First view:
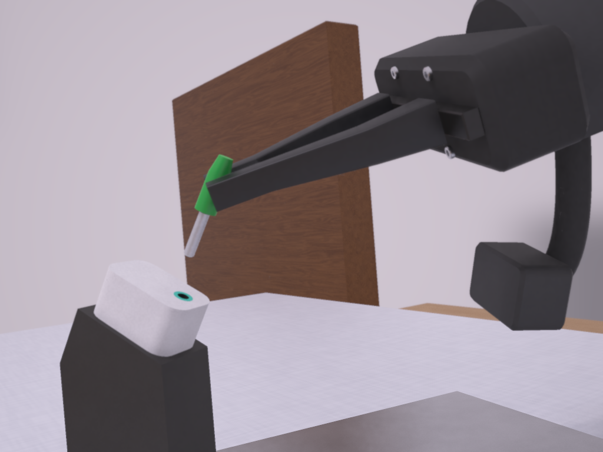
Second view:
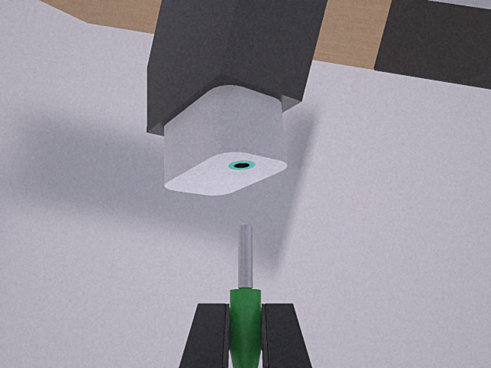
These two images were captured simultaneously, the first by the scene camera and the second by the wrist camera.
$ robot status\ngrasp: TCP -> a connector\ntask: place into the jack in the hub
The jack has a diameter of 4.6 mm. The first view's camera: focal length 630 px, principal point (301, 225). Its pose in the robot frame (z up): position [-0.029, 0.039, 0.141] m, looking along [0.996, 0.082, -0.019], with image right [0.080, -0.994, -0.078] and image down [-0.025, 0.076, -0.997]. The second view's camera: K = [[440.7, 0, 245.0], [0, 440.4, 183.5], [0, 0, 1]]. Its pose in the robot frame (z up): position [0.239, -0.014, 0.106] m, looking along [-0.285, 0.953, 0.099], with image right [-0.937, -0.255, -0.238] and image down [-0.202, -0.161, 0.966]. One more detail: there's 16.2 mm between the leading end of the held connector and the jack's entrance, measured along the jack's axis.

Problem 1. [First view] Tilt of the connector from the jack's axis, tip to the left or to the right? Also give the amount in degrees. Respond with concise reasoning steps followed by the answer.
Tip at (188, 255)
30 mm back along its center line: (216, 181)
If it were straight, that would be at (215, 181)
The difference has a component of 1.4 px to the right
At about 2.78 px/mm, that's 1.4 / 2.78 = 0.5 mm
Its back end leans asin(0.5 / 30) = 1° that way, so its tip points to the left
Answer: 1 degree left
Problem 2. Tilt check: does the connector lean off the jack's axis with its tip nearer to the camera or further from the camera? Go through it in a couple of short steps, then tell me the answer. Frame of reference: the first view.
If it were straight, the connector would be seen about 71° from end-on
It's seen about 75° from end-on
Its back end leans 75 - 71 = 4° further from the camera, so its tip points nearer to the camera
Answer: Nearer
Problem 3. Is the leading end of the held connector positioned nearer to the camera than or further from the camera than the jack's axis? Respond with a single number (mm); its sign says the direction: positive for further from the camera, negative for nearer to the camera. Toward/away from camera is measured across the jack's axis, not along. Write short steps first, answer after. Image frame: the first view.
The first view: tip at (188, 255), jack at (183, 296)
The second view: tip at (245, 224), jack at (241, 165)
Let g be the gap along the axis, d the offset away from the first view's camera, and s the offset to the right in the first view
s ≈ -3.5 mm
In the first view it looks 14.8 mm out along the axis: 0.92 g + 0.38 d = 14.8
In the second view it looks 0.0 mm across the axis (right is positive): -0.99 d + 0.14 s = 0.0
Solving: g = 16.3 mm, d = -0.5 mm
Answer: -0.5
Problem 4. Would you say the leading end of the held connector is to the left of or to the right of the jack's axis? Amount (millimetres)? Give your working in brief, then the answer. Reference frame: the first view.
Tip at (188, 255), jack at (183, 296)
Gap along the axis ≈ 16.2 mm
Pushed straight in, it lands at (174, 293)
Its miss has a component of 9.2 px to the left
Scale that way ≈ 2.66 px/mm
Offset = 9.2 / 2.66 = 3.5 mm
Answer: 3.5 mm left
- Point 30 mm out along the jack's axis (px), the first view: (209, 225)
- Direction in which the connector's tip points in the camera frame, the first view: [-0.38, 0.91, 0.15]
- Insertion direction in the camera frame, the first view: [-0.37, 0.90, 0.22]
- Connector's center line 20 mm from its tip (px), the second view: (245, 297)
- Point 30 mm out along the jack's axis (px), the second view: (248, 273)
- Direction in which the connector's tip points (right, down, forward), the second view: [0.00, -0.95, 0.32]
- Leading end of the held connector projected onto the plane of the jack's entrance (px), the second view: (241, 169)
